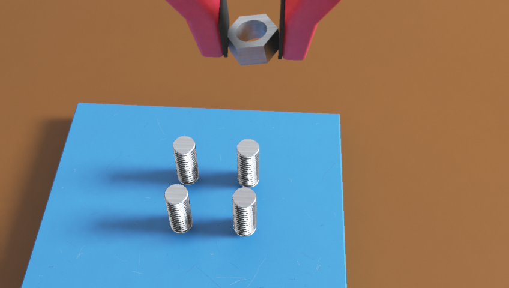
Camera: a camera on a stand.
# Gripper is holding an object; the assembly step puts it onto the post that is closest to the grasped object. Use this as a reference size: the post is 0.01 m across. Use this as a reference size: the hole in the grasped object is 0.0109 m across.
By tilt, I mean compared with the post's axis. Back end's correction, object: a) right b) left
a

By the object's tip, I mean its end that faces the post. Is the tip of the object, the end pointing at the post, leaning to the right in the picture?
Yes

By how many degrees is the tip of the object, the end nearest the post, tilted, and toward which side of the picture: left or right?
10° to the right

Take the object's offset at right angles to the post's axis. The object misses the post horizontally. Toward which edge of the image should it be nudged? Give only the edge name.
left

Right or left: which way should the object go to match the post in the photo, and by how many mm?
Left, 2.8 mm
